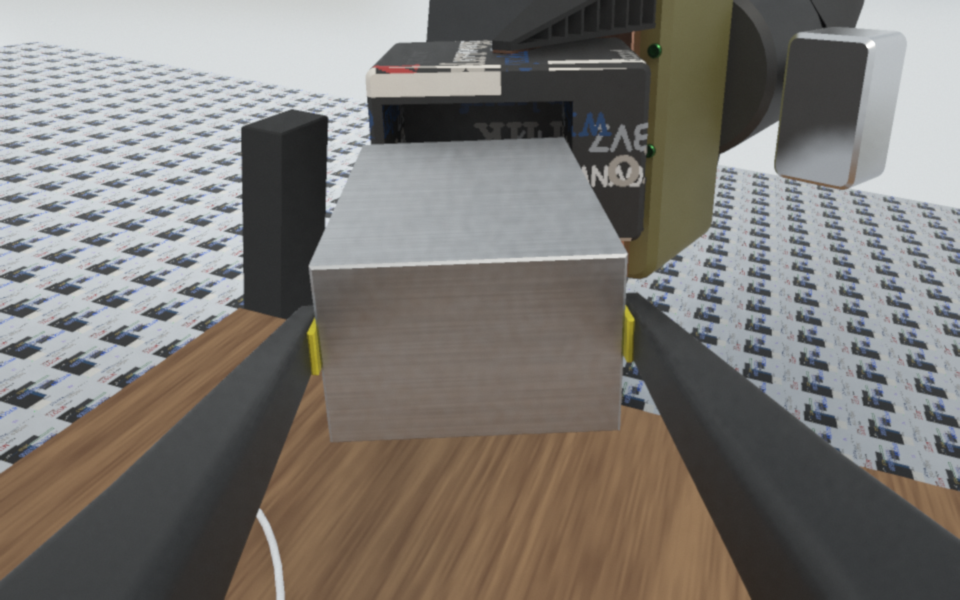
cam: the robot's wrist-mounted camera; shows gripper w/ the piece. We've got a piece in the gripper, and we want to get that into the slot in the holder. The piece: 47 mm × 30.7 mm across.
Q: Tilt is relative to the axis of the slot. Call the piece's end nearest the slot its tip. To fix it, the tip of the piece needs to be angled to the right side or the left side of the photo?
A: It needs to be angled to the right side.

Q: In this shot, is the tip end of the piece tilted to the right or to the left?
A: It's tilted to the left.

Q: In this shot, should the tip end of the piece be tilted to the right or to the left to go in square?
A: It should be tilted to the right.

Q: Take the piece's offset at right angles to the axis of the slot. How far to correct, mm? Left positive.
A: -1.8 mm

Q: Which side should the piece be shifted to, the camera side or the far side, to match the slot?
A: The camera side, 3.9 mm.
